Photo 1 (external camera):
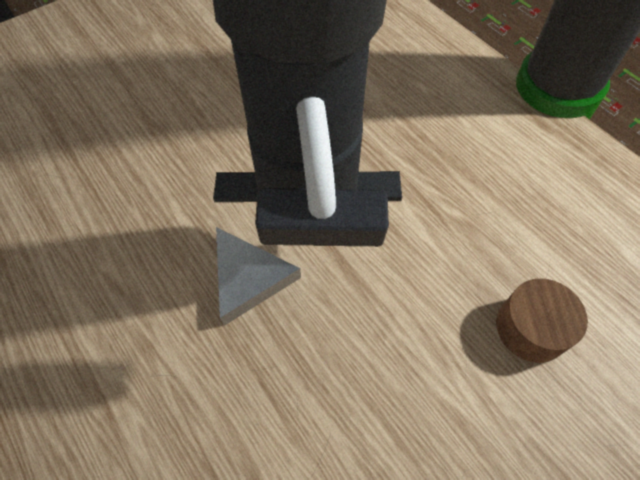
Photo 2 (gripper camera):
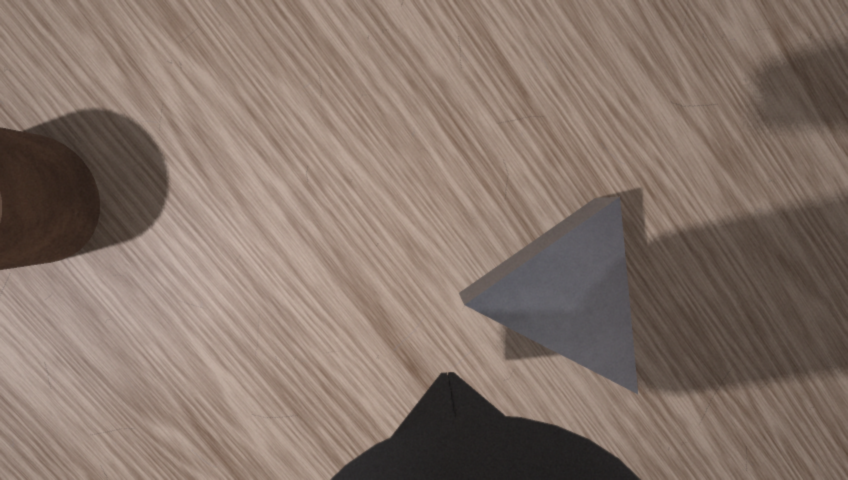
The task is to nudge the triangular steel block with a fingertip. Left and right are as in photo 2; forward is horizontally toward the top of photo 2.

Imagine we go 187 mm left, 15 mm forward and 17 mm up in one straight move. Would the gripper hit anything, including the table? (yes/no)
no
